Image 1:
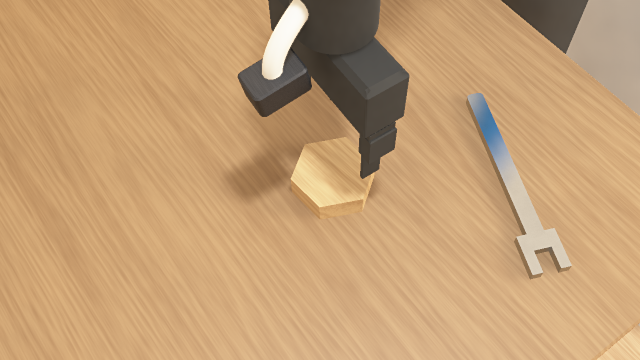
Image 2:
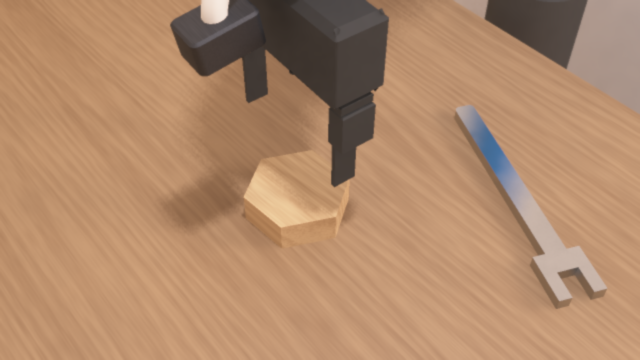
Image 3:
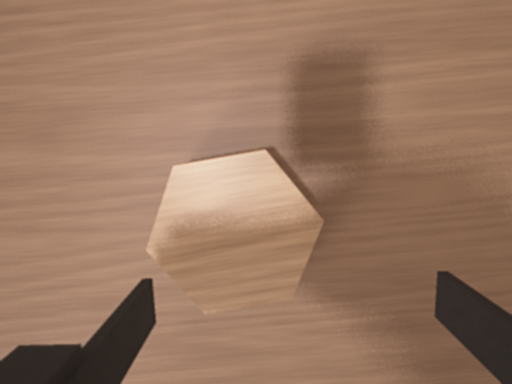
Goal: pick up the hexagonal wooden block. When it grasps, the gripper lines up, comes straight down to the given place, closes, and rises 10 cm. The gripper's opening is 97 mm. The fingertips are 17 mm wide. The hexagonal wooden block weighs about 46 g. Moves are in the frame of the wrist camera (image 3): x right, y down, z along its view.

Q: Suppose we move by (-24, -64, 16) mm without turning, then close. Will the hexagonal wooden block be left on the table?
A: Yes

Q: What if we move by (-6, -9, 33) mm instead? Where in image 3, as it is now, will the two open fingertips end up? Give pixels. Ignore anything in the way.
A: (165, 254) and (378, 248)

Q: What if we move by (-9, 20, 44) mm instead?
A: (167, 309) and (364, 305)
